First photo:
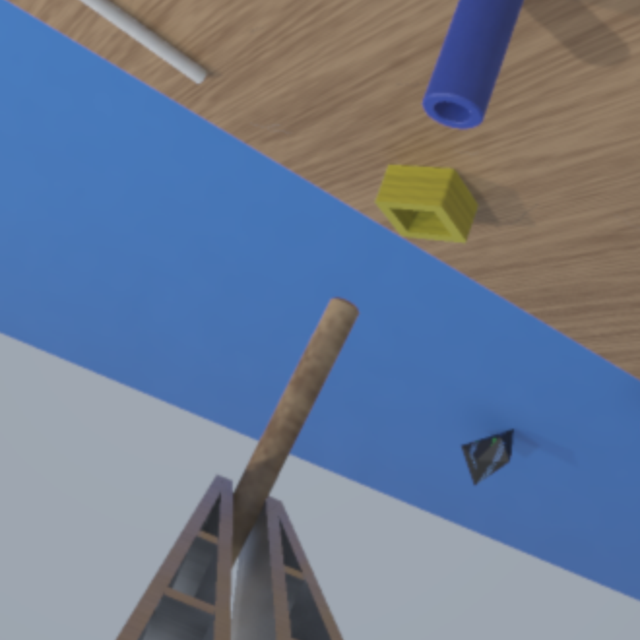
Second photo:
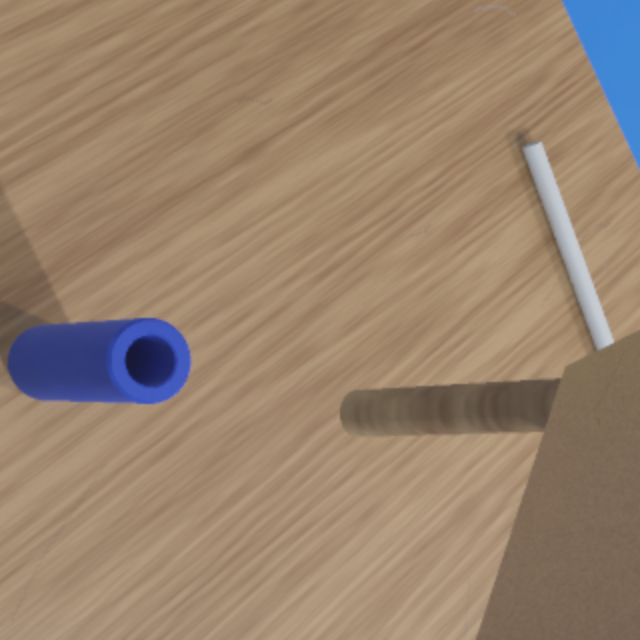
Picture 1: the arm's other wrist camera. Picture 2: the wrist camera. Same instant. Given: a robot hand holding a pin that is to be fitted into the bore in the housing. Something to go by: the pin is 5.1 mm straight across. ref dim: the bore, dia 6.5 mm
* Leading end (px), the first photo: (346, 302)
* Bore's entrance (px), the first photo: (452, 112)
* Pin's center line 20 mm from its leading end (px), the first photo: (291, 413)
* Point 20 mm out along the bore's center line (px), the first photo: (417, 211)
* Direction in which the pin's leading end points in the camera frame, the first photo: [0.46, -0.87, 0.18]
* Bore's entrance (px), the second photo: (151, 360)
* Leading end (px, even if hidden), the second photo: (354, 413)
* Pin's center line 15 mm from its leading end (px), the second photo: (454, 409)
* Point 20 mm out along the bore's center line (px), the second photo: (228, 359)
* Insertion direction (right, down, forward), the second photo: [-0.72, 0.00, 0.69]
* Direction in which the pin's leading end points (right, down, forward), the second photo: [-0.82, 0.04, 0.58]
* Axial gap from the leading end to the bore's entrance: 40.8 mm
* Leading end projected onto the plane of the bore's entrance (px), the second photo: (178, 407)
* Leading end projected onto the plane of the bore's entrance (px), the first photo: (423, 91)

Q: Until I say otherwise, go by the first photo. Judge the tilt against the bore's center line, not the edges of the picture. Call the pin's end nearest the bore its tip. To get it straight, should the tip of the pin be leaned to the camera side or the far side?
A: Lean it 6° to the far side.

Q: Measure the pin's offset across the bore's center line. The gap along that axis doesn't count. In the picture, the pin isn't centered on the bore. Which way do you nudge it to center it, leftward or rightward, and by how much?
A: Rightward, 5.8 mm

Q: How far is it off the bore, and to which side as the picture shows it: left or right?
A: 5.8 mm to the left

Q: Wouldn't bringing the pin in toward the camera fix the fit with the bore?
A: No

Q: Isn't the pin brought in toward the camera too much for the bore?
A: Yes

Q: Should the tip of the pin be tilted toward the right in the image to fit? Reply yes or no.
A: no

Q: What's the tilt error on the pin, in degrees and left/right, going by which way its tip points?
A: 7° right

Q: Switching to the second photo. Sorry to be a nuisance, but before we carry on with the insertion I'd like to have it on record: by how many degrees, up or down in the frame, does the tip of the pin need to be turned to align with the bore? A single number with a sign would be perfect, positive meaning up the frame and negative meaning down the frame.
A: +3°

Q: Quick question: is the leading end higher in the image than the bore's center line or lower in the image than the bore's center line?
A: Lower
